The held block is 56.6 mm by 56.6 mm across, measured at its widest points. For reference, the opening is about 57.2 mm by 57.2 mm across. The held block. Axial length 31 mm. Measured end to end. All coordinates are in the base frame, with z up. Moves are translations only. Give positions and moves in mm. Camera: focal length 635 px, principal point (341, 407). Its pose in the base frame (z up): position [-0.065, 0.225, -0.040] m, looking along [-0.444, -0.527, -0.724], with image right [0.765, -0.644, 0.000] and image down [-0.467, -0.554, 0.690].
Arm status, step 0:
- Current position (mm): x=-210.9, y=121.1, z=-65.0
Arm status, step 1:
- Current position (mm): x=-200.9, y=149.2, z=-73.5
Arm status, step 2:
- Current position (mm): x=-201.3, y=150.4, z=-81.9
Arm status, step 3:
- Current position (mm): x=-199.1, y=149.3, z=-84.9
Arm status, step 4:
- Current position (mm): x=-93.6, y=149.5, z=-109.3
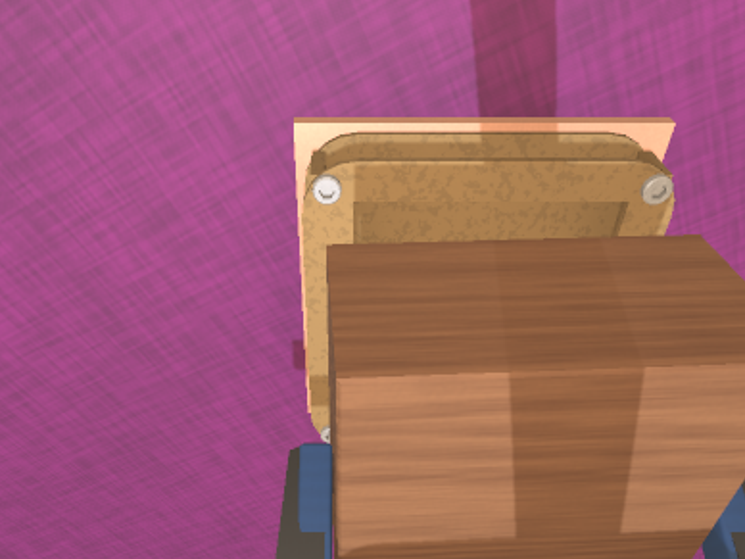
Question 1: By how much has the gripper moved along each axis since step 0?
x=117.3, y=28.4, z=-44.3

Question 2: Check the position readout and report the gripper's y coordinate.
149.5

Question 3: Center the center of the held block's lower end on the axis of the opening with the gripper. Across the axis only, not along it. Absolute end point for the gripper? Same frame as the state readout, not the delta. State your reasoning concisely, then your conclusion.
Now at x=-93.6, y=149.5, z=-109.3
Move by x=-4.5, y=-13.4, z=0.0
x: -93.6 - 4.5 = -98.1
y: 149.5 - 13.4 = 136.1
z: -109.3 + 0.0 = -109.3
Answer: x=-98.1, y=136.1, z=-109.3
